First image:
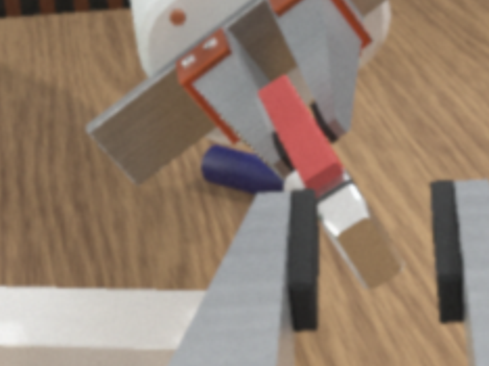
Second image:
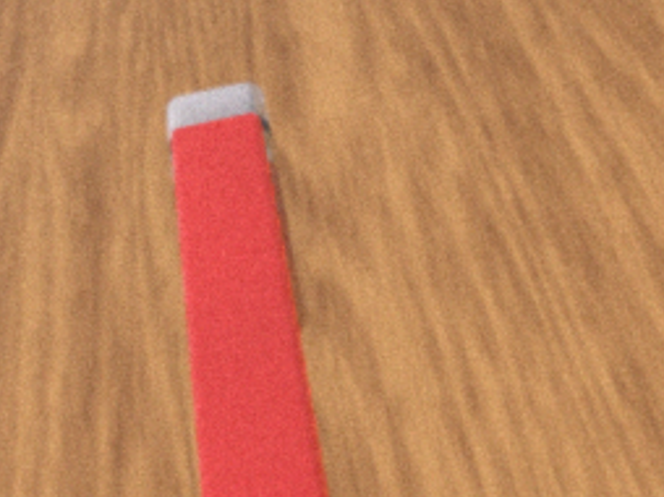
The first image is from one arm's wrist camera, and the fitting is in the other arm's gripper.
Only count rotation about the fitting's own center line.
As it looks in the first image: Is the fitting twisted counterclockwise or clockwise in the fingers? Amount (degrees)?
6° clockwise
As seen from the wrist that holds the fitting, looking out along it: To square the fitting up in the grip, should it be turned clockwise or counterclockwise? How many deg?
6° clockwise
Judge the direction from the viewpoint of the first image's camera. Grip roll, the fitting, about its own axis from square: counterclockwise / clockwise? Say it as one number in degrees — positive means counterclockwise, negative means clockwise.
-6
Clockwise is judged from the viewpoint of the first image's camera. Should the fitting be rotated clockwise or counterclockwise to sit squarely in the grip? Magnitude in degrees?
6° counterclockwise
